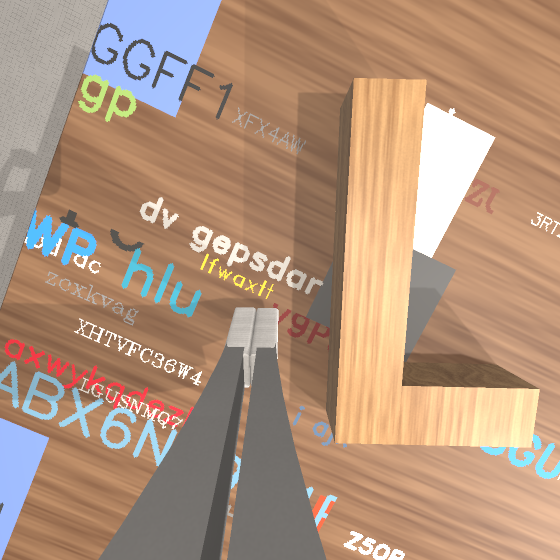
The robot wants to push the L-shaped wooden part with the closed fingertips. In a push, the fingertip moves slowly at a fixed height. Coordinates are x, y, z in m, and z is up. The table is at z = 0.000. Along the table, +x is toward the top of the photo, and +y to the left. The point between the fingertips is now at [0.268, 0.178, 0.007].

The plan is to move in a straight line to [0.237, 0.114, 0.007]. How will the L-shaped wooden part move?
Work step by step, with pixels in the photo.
The push goes from [256, 322] to [390, 384].
In the photo, it goes mostly right.
The center of mass is at [392, 310]. Projected to the push's height, it's at [388, 308].
The push's line passes below the center of mass.
Pushing right, below the center of mass, turns it counterclockwise.
Answer: It slides, and turns counterclockwise by about 25° (seen from above).
